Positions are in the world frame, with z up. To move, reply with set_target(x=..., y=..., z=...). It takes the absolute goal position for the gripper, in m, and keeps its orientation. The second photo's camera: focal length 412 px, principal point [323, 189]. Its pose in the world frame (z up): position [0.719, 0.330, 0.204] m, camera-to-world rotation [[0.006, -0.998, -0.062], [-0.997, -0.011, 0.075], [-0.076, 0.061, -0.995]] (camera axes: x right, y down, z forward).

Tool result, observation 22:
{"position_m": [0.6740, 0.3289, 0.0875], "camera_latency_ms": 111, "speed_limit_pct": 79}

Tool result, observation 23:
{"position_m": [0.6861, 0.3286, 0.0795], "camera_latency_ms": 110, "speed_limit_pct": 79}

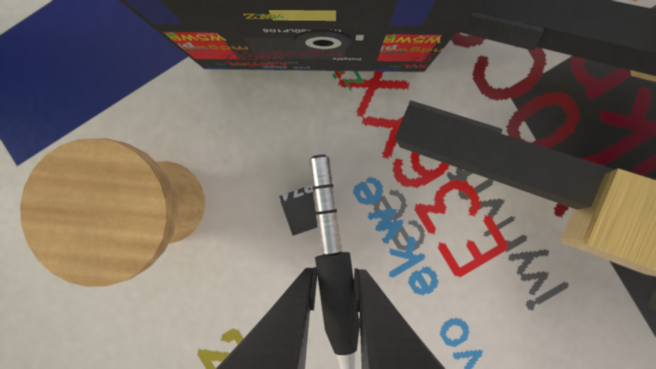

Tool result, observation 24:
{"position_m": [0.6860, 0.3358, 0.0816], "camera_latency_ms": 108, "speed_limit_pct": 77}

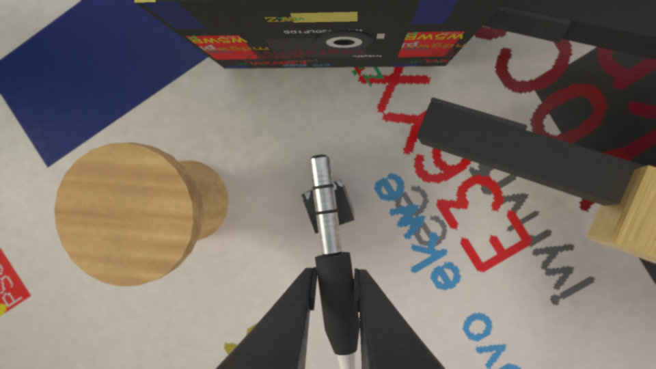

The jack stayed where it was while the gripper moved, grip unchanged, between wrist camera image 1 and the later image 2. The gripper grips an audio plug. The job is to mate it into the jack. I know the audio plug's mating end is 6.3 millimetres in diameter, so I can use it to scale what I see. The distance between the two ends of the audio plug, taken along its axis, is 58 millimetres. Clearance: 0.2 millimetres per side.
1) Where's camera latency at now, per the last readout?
108 ms
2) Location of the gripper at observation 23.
[0.6861, 0.3286, 0.0795]
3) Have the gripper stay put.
set_target(x=0.6860, y=0.3358, z=0.0816)
